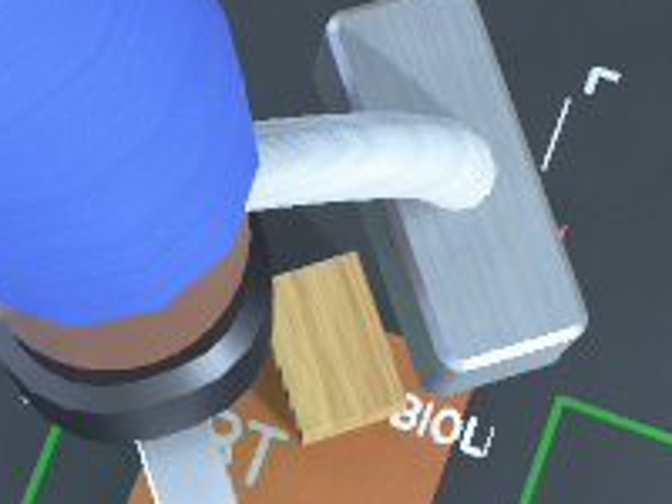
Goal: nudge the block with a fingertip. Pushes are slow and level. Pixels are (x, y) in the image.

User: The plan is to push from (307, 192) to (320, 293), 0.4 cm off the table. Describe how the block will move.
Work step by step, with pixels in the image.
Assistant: In the image, it goes mostly down.
The center of mass is at (329, 348).
The push's line passes through the center of mass.
Pushing down, through the center of mass, slides it with almost no turn.
Answer: It slides along with almost no turn.
